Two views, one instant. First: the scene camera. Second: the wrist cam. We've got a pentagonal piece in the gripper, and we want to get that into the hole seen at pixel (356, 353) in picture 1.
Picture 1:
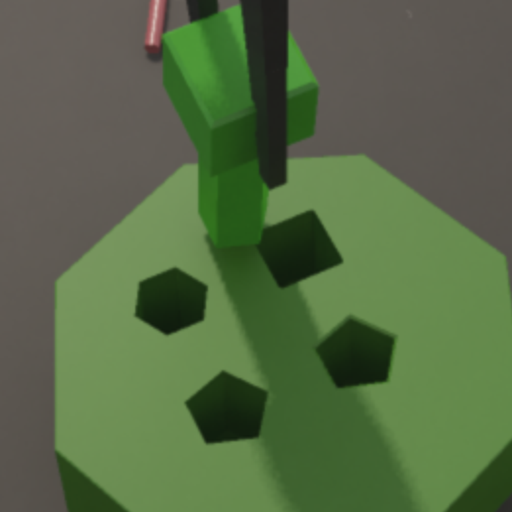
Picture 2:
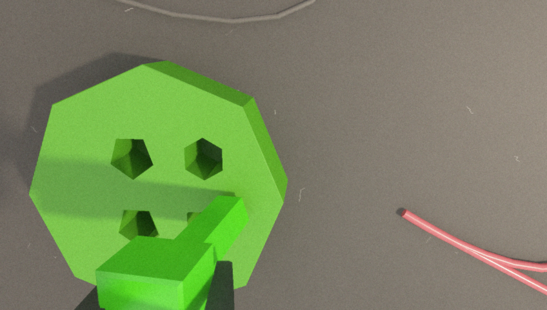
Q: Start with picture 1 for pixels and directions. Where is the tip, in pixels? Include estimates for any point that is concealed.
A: [234, 220]
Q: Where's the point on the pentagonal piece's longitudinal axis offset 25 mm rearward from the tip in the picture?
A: [236, 169]
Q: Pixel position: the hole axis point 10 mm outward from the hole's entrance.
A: [357, 330]
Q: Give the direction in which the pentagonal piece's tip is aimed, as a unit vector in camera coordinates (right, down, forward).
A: [-0.03, 0.48, 0.88]
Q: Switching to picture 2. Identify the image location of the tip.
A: [230, 211]
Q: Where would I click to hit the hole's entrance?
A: [137, 227]
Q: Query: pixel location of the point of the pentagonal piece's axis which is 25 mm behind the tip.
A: [208, 237]
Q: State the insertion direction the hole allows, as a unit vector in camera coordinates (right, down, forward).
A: [0.09, -0.26, 0.96]
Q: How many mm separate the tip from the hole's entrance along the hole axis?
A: 3.1 mm
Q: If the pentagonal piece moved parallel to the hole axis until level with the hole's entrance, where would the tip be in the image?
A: [232, 208]
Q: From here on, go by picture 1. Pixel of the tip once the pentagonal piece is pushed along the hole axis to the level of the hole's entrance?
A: [234, 227]
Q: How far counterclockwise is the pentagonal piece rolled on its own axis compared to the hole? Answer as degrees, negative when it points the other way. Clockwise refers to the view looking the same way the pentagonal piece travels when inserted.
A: 0
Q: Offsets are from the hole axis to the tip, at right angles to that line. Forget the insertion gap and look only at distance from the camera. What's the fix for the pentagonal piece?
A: Move it toward the camera.
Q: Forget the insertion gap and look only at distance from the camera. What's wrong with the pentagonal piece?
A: Too far from the camera.
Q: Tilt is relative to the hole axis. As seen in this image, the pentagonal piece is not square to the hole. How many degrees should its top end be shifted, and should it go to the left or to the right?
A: 3 degrees, to the left
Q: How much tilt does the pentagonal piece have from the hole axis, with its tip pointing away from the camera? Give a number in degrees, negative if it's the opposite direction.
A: 7
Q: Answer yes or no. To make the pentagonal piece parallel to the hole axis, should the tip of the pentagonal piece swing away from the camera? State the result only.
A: no
